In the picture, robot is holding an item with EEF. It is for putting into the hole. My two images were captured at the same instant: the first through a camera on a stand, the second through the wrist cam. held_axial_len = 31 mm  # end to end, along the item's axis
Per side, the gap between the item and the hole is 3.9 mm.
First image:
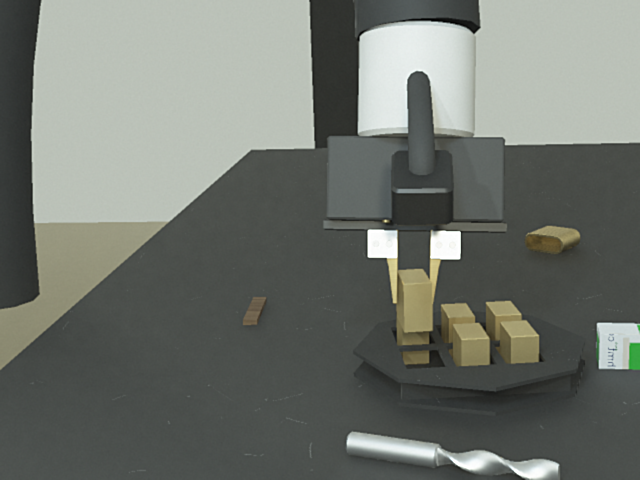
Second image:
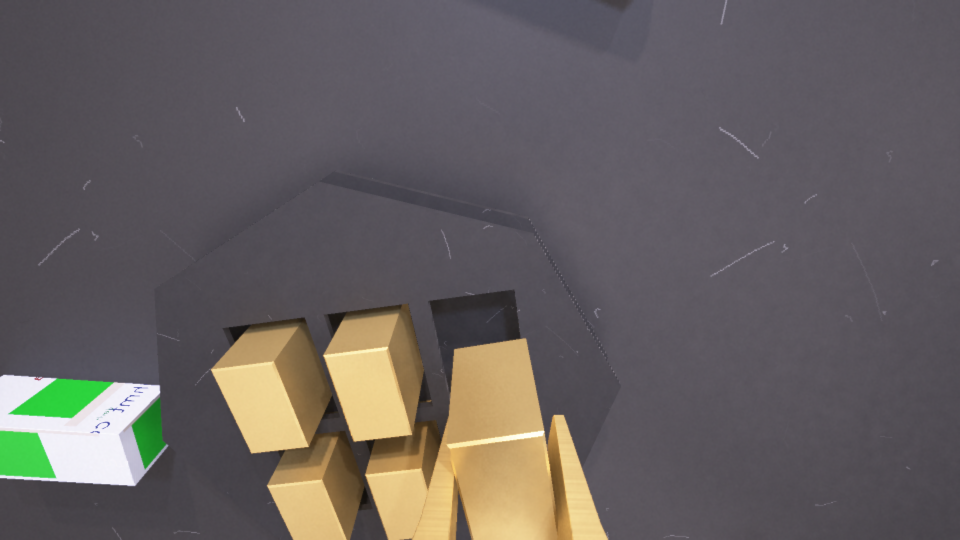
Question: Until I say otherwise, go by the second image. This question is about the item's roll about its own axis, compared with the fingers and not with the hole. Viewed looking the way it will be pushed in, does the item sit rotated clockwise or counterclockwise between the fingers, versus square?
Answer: counterclockwise
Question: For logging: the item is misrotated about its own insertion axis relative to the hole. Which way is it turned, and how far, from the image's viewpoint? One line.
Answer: counterclockwise 1.5 degrees
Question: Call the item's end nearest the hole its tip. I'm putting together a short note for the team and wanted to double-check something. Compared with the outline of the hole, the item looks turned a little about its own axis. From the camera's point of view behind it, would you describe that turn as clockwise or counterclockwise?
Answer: Counterclockwise
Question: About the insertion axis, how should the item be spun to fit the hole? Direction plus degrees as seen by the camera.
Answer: CW 1.5°
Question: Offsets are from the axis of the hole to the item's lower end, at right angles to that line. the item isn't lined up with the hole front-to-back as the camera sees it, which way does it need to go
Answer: back, away from the camera
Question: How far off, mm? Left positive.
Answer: -5 mm
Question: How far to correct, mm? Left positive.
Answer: 5 mm
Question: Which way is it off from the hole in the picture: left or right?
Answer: Right
